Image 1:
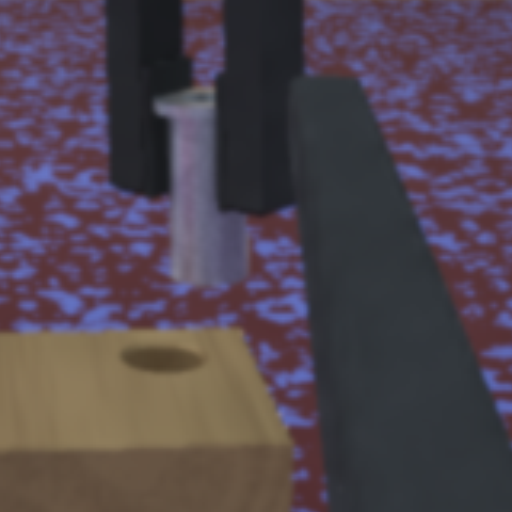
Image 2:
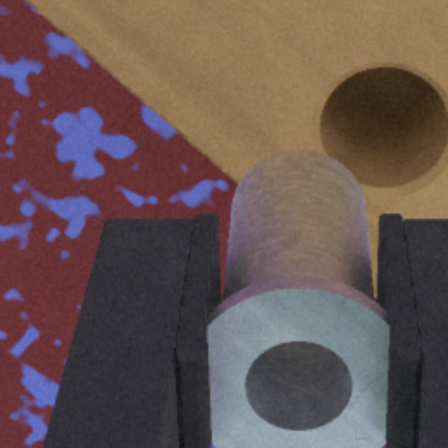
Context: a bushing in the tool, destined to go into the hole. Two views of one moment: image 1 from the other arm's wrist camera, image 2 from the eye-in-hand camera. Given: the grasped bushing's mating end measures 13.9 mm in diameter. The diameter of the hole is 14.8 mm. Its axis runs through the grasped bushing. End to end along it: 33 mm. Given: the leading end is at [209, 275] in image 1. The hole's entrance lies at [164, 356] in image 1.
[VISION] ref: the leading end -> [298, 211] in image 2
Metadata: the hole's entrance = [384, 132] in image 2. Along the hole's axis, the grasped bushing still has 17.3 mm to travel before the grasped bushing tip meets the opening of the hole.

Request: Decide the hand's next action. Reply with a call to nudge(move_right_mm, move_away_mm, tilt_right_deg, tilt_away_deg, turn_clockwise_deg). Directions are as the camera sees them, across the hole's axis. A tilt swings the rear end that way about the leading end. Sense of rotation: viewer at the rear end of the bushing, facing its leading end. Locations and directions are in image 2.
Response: nudge(8.6, -2.3, -3, 0, 0)
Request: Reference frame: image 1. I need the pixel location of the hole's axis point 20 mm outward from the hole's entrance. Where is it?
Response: [166, 252]
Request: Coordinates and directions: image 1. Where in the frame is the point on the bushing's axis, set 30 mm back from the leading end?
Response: [206, 112]
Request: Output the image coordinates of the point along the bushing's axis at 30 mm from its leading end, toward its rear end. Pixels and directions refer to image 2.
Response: [298, 368]
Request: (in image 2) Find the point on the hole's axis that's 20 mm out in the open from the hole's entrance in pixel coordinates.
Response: [383, 209]
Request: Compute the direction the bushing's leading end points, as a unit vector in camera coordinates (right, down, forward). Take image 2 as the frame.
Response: [0.00, -0.50, 0.86]
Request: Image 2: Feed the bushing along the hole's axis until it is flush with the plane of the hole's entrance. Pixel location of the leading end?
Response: [307, 145]
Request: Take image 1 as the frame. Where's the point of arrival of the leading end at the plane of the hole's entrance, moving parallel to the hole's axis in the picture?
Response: [206, 365]
